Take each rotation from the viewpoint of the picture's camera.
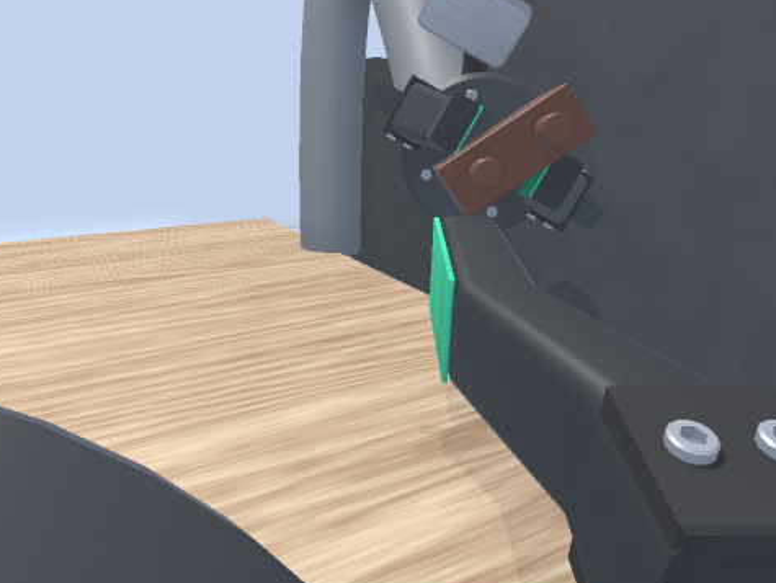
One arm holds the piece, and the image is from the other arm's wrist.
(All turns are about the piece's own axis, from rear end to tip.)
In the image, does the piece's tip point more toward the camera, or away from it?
toward

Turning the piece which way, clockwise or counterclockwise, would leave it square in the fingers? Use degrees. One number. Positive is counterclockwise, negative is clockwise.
26.9
